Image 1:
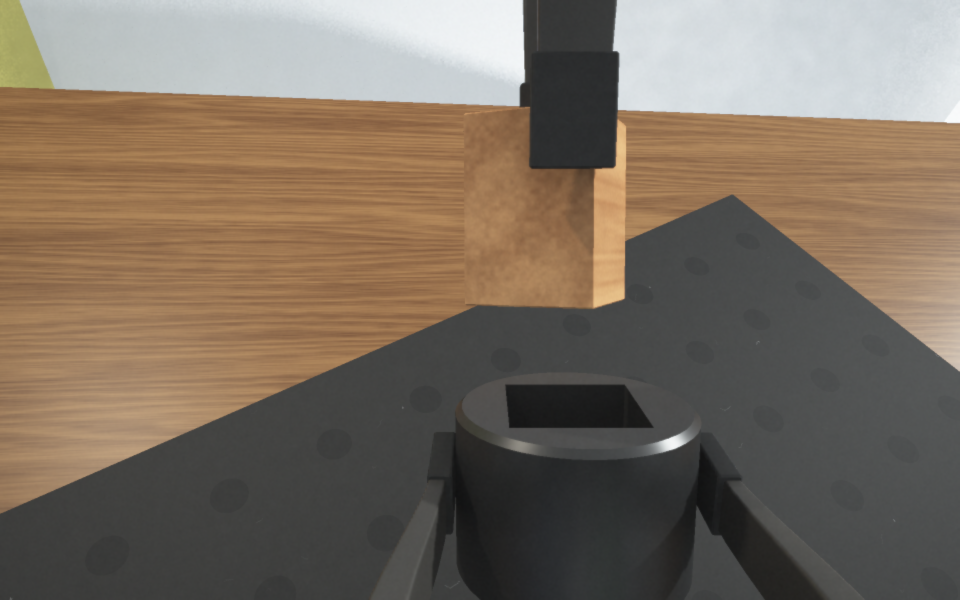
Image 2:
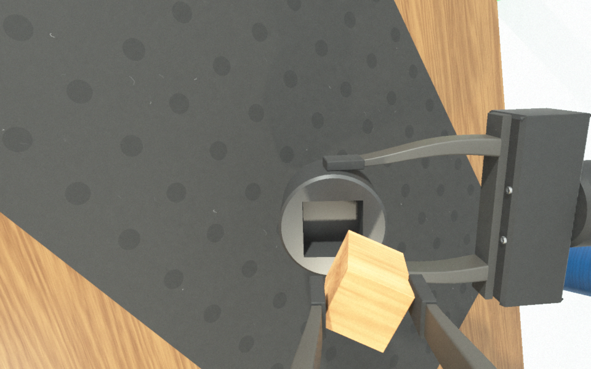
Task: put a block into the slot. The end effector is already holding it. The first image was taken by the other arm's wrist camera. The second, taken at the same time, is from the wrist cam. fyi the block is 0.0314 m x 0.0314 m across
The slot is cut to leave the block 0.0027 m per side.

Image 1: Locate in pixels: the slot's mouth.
[572, 404]
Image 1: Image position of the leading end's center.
[548, 302]
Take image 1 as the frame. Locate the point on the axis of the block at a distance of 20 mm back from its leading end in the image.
[548, 222]
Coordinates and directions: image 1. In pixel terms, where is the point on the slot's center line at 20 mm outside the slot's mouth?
[574, 334]
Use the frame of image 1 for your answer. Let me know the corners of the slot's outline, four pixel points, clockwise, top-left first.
[505, 384], [624, 384], [654, 428], [509, 427]
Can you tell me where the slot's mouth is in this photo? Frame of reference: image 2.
[332, 229]
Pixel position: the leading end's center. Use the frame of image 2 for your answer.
[363, 265]
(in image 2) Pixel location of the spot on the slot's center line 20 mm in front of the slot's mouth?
[334, 242]
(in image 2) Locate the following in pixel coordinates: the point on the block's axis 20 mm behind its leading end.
[364, 283]
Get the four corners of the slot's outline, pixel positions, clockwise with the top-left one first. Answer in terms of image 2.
[302, 201], [363, 200], [362, 256], [303, 257]
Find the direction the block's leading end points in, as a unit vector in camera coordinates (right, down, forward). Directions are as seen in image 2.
[0.13, -0.27, 0.95]
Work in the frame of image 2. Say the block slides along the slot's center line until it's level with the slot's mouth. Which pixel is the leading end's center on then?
[356, 242]
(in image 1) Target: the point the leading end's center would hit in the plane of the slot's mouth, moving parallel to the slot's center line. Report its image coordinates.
[546, 422]
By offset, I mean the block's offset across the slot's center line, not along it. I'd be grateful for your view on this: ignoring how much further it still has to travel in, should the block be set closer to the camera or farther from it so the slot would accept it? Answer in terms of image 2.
closer
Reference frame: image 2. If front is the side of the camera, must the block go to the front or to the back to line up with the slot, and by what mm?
To the front, 11.5 mm.
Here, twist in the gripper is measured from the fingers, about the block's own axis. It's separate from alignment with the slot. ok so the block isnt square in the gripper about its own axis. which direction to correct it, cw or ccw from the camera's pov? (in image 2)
ccw
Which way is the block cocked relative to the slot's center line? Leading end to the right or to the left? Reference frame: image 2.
Right
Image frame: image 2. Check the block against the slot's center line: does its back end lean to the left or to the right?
Left
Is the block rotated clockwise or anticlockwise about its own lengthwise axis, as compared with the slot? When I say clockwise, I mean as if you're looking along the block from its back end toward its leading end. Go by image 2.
Clockwise
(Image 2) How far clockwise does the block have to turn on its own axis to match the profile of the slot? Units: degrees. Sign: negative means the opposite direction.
-24
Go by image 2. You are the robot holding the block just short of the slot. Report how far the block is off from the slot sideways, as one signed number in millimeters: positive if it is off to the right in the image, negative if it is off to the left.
+12.5 mm
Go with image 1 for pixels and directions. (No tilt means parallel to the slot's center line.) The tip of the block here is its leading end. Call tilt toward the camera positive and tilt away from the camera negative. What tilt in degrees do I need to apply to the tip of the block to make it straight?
-6°
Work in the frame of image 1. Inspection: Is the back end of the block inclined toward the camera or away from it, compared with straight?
The back end is inclined 6° away from the camera.
